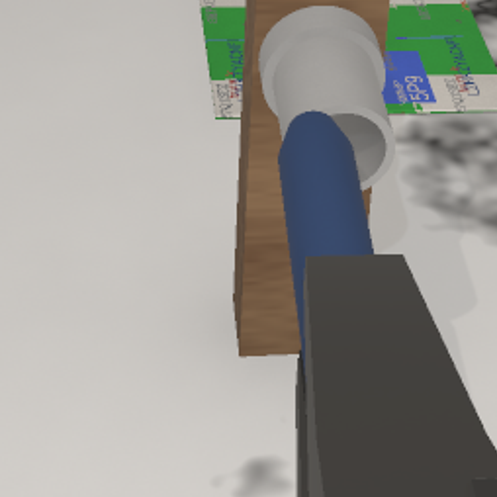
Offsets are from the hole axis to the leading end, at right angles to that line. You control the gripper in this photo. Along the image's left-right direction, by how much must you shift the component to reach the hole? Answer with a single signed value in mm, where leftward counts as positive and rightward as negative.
-4.2 mm
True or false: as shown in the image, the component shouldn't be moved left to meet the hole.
True
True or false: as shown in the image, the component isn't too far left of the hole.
False
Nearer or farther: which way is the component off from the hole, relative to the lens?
Nearer
